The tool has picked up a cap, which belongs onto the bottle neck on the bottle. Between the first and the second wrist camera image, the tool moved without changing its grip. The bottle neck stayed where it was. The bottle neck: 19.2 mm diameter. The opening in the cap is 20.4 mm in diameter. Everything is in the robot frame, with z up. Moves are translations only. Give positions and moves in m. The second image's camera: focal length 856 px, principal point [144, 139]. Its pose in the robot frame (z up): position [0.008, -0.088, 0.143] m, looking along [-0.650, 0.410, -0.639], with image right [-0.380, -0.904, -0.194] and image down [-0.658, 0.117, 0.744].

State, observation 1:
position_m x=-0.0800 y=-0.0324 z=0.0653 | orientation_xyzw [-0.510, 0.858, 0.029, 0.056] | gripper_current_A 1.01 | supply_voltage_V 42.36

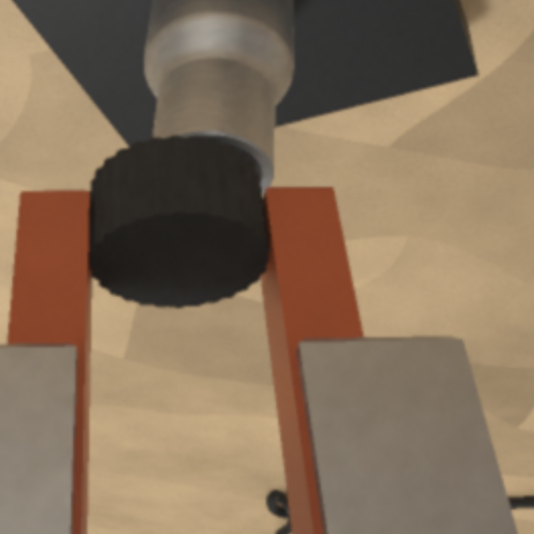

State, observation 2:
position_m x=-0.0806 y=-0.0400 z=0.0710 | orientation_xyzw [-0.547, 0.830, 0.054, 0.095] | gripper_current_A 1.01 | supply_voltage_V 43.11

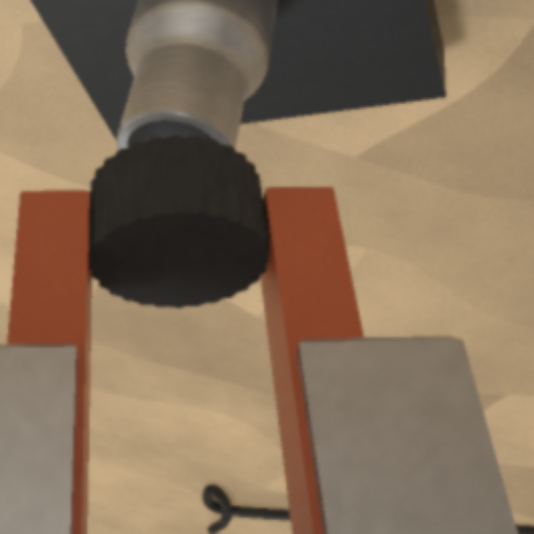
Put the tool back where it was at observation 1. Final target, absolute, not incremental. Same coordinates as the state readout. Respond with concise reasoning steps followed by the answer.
Now at x=-0.0806 y=-0.0400 z=0.0710
Move by x=0.0006 y=0.0076 z=-0.0057
x: -0.0806 + 0.0006 = -0.0800
y: -0.0400 + 0.0076 = -0.0324
z: 0.0710 - 0.0057 = 0.0653
Answer: x=-0.0800 y=-0.0324 z=0.0653
